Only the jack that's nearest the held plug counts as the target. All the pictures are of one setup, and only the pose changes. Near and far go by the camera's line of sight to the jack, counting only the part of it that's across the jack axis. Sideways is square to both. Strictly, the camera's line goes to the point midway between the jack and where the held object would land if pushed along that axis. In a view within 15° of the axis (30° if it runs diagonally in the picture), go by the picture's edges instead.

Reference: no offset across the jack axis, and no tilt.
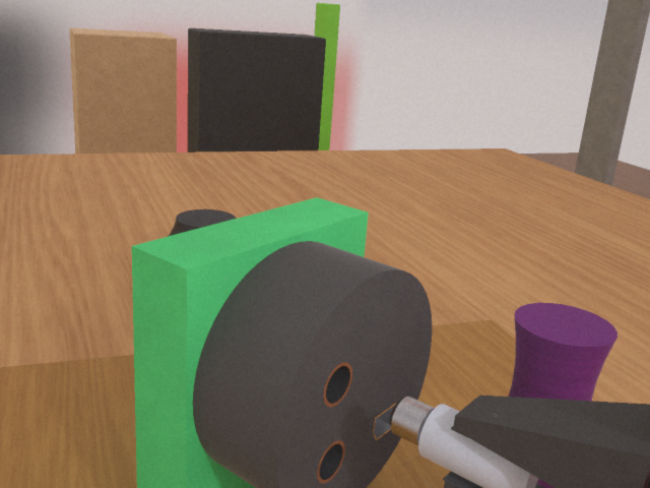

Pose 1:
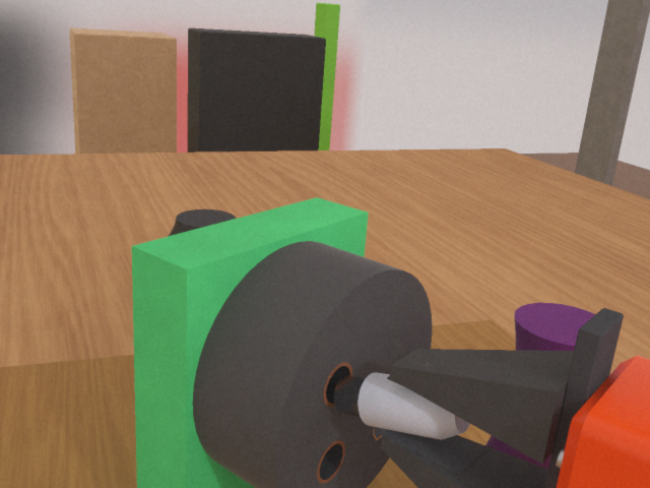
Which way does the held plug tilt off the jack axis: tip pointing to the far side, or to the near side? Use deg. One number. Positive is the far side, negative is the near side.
8
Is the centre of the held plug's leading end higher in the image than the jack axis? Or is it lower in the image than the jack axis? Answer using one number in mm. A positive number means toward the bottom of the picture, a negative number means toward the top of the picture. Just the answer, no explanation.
2.5
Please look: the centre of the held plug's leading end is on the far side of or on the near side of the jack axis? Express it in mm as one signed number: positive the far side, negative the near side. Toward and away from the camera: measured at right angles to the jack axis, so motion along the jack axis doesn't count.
1.9
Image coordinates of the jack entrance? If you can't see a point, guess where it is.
[338, 384]
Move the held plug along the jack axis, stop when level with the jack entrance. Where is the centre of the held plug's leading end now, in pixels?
[337, 392]
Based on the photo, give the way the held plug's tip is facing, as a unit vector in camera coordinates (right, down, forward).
[-0.79, 0.00, 0.62]
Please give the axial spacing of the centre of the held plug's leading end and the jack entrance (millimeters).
1.4

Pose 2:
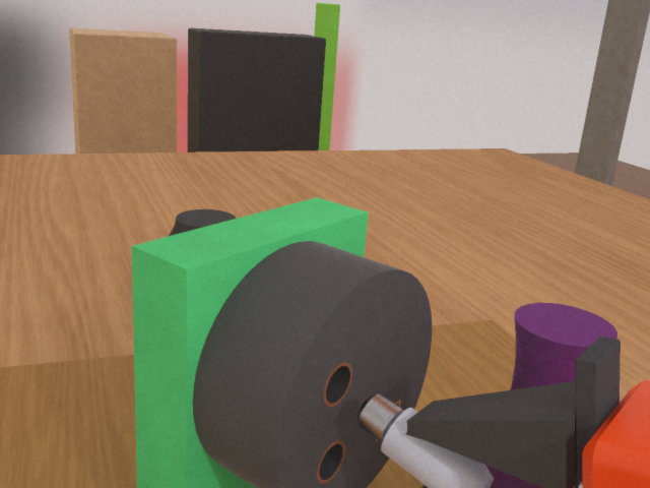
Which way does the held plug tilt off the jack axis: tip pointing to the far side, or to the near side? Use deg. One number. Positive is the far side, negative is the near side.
-8
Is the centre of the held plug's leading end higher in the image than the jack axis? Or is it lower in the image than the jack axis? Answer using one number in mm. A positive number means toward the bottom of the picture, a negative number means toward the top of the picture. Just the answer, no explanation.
2.8
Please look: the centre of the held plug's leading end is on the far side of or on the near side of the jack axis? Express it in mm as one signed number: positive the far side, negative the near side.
4.7
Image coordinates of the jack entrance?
[338, 384]
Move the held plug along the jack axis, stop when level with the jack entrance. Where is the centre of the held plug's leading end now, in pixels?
[340, 394]
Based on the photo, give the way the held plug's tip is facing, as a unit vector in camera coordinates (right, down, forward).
[-0.75, -0.46, 0.48]
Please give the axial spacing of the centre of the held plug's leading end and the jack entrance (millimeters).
11.2

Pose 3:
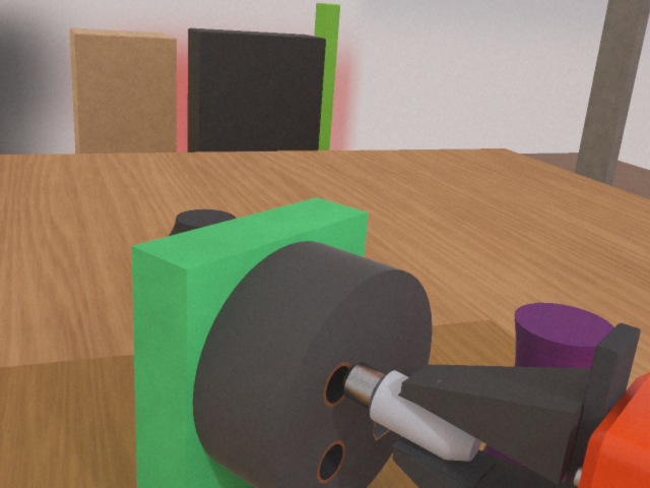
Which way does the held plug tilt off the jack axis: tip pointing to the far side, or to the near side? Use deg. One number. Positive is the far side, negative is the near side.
-7
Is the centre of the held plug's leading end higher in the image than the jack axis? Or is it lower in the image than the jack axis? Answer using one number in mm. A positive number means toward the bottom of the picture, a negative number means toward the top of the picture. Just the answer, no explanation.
-4.0
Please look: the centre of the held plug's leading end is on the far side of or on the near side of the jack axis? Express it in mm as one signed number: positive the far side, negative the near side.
-5.2
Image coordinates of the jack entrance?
[338, 384]
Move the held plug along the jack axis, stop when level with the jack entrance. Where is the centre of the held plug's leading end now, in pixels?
[336, 370]
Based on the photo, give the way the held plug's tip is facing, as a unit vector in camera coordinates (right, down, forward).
[-0.81, -0.34, 0.47]
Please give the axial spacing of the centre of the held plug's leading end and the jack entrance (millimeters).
5.9

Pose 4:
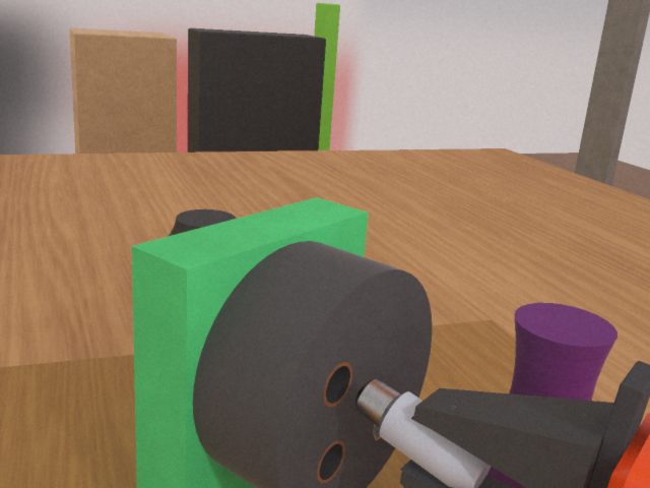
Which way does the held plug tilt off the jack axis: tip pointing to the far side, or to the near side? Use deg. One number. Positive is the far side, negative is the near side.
-7
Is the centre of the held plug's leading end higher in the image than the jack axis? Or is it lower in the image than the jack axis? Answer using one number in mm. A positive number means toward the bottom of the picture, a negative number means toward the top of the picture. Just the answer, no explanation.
-1.4
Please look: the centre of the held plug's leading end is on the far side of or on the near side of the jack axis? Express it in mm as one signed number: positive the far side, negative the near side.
1.0
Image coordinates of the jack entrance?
[338, 384]
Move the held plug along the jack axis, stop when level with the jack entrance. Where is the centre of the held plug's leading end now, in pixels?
[341, 381]
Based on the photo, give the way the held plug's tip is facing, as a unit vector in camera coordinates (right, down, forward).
[-0.76, -0.44, 0.48]
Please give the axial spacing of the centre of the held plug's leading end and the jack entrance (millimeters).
9.9

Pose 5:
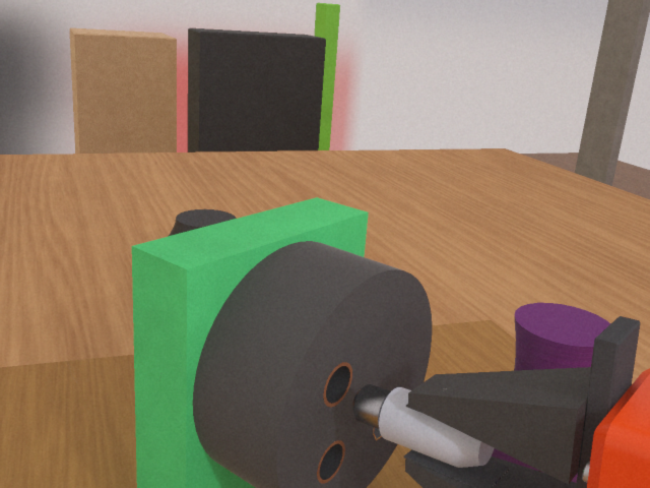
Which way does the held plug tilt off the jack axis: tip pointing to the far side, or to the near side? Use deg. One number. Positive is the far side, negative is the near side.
4
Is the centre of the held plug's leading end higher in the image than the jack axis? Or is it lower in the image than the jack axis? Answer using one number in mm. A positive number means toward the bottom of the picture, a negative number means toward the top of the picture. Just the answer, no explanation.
1.9
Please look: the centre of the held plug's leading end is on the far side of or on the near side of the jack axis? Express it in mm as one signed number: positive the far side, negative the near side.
2.4
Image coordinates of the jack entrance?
[338, 384]
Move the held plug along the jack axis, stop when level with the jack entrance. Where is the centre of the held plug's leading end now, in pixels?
[339, 390]
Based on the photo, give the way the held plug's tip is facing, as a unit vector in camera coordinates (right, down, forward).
[-0.78, -0.15, 0.61]
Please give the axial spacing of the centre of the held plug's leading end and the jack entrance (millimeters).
9.6

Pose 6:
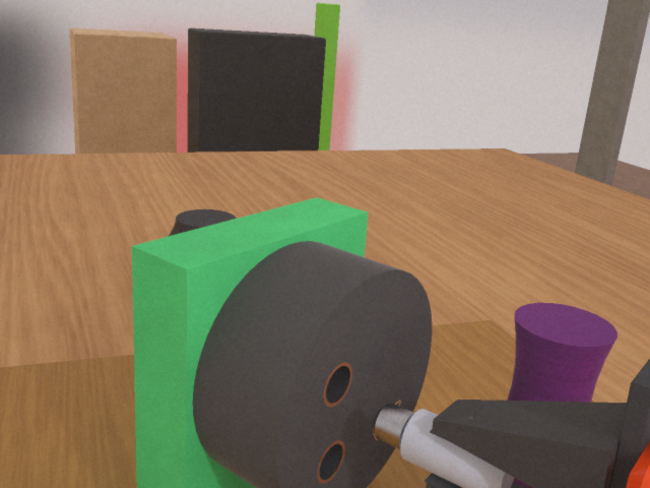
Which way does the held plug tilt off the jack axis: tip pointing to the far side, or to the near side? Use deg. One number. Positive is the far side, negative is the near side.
1
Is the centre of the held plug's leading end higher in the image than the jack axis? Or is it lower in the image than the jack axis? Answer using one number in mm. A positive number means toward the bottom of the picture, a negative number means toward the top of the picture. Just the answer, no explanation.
4.3
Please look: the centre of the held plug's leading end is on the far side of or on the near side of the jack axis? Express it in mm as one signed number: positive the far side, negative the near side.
8.6
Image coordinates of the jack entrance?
[338, 384]
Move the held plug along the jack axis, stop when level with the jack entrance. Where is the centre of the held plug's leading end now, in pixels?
[343, 400]
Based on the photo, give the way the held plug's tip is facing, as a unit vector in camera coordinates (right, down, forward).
[-0.78, -0.23, 0.58]
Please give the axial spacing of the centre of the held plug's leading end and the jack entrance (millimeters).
16.4

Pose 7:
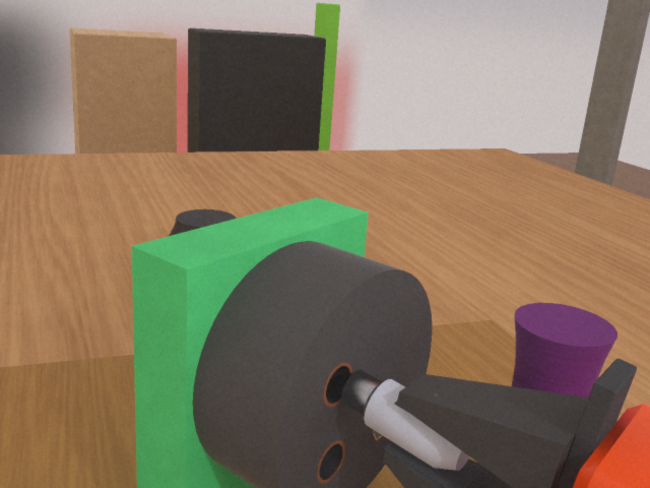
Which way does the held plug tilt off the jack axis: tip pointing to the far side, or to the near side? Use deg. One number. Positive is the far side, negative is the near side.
-3
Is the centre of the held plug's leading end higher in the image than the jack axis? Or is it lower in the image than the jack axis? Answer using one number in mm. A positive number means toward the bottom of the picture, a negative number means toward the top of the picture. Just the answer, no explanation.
-1.8
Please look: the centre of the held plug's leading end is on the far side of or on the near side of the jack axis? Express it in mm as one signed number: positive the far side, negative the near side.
3.3
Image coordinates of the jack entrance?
[338, 384]
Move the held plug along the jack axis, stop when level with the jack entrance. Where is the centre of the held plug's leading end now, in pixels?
[344, 381]
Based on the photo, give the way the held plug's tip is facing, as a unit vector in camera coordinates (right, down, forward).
[-0.76, -0.36, 0.54]
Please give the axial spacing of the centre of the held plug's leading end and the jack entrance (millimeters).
1.9
